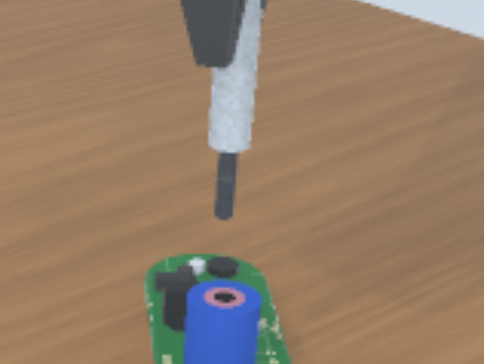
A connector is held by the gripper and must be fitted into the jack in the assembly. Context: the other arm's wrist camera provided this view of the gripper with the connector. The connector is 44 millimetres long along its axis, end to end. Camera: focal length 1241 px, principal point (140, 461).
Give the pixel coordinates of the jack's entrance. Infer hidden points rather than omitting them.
(224, 297)

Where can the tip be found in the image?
(223, 217)

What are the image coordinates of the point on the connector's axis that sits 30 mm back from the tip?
(236, 54)

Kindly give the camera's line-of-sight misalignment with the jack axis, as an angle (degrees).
62 deg

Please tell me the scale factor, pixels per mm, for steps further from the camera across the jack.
2.5

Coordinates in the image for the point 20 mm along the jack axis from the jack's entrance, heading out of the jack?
(232, 200)

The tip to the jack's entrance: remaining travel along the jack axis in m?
0.017 m

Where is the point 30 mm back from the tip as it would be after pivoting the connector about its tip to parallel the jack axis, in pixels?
(236, 54)

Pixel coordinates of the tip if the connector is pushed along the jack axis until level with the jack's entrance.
(216, 299)

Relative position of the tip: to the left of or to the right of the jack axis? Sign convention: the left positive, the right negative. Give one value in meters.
0.001

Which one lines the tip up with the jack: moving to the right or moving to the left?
Right

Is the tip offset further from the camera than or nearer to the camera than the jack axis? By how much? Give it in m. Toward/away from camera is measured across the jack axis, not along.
Nearer, 0.001 m

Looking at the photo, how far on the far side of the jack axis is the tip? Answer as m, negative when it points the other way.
-0.001
